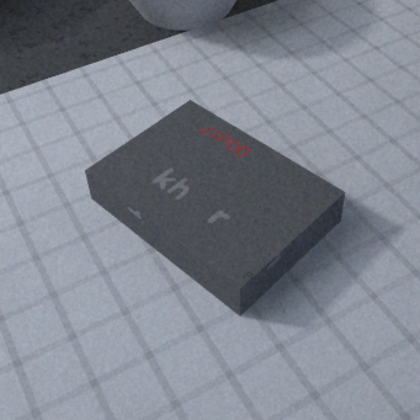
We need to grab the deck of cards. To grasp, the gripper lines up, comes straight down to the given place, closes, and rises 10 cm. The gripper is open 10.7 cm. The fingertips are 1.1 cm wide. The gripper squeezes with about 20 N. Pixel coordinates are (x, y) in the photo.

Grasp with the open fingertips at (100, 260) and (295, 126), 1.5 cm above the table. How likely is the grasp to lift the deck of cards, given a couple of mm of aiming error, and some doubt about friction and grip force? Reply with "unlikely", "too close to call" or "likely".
too close to call
